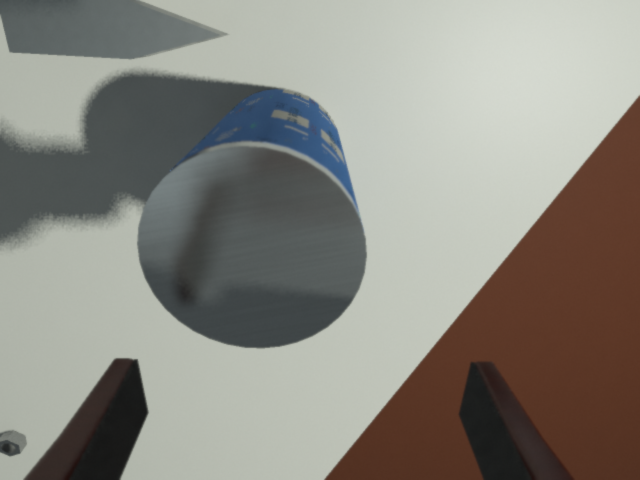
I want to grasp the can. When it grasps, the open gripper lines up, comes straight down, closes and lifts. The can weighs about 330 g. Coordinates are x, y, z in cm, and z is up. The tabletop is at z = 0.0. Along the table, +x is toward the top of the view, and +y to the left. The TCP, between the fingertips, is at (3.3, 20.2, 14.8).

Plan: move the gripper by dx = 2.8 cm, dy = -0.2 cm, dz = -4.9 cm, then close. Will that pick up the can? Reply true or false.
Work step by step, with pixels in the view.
Open fingertips: (186, 214) and (434, 219)
Their height above the table: 9.8 cm
Way in: a finger hits the can at (166, 273).
Answer: false

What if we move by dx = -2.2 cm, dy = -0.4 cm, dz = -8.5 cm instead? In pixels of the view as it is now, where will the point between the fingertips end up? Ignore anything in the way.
(318, 286)

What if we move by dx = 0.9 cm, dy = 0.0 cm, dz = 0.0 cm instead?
(305, 360)

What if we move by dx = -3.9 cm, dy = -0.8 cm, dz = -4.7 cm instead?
(329, 371)

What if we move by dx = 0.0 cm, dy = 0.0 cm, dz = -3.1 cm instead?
(306, 316)
